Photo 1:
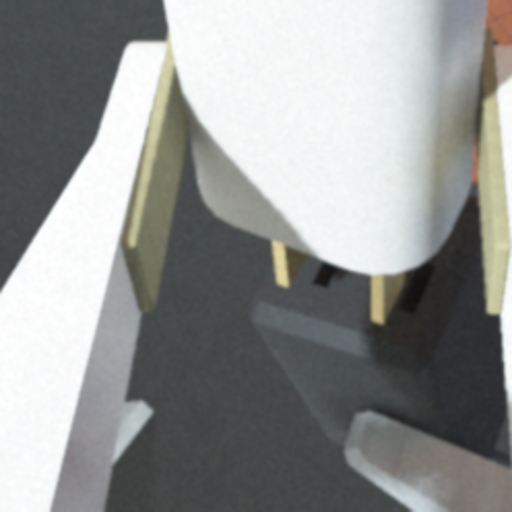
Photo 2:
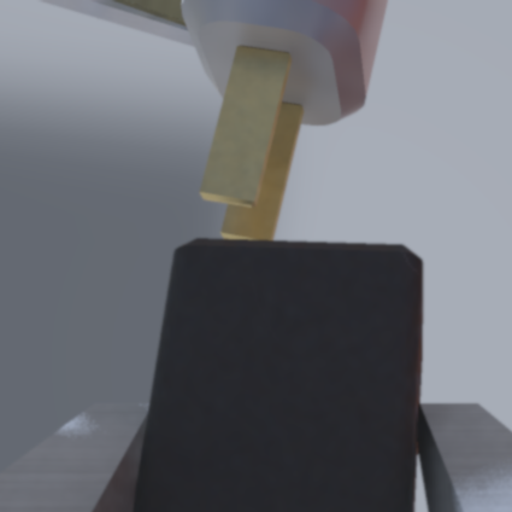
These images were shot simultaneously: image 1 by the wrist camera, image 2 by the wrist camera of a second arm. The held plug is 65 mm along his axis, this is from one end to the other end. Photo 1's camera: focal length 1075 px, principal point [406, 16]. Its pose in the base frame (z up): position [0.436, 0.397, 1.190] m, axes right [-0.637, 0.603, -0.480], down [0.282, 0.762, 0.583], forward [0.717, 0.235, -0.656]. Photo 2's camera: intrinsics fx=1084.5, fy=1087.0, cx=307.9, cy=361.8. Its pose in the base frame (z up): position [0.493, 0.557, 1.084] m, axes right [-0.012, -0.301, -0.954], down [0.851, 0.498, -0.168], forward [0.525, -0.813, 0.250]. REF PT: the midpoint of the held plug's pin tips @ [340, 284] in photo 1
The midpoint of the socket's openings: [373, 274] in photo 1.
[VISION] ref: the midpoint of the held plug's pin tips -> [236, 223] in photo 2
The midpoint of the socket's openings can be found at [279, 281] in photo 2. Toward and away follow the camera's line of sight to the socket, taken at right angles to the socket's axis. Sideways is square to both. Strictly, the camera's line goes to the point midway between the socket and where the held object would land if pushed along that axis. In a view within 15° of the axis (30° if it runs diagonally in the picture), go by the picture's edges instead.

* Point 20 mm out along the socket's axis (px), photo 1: [333, 188]
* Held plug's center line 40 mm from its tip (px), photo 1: [329, 53]
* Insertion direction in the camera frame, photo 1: [0.21, 0.68, 0.70]
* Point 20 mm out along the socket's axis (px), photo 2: [296, 135]
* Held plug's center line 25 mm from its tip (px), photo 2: [284, 31]
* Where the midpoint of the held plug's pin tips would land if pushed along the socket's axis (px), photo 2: [229, 279]
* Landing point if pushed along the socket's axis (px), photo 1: [355, 314]

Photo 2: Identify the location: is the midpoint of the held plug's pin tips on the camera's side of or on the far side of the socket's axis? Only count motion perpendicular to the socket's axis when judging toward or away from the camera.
Far side

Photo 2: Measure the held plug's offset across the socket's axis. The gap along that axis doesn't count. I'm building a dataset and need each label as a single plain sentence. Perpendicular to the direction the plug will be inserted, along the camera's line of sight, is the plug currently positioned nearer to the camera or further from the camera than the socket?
It is positioned further from the camera.

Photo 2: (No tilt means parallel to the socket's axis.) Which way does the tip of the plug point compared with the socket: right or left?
Left

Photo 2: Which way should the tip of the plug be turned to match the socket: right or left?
Right

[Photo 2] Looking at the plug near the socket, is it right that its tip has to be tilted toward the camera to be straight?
Yes

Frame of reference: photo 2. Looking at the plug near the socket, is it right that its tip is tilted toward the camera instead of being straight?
No

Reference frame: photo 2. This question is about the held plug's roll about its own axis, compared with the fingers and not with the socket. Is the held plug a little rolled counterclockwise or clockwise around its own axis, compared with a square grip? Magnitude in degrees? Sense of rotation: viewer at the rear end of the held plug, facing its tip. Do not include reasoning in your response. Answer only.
Clockwise, 23 degrees

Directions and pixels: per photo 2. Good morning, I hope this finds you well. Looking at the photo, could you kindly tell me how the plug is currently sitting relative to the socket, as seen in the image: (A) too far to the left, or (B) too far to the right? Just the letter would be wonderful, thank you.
A
